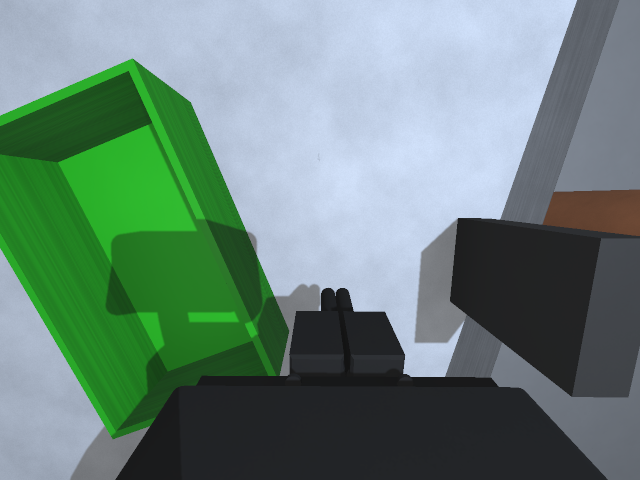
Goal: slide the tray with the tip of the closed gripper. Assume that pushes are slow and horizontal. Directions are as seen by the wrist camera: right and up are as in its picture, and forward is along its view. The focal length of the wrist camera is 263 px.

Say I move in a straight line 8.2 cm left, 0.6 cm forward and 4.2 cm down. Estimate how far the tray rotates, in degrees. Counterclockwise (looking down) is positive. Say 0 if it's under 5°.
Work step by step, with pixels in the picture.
The push goes from (334, 301) to (195, 369).
In the picture, it goes mostly left.
The center of mass is at (161, 255). Projected to the push's height, it's at (137, 264).
The push's line passes below the center of mass.
Pushing left, below the center of mass, turns it clockwise.
Answer: -25

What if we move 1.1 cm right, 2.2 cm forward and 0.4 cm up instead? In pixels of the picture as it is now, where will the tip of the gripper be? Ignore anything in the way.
(349, 287)
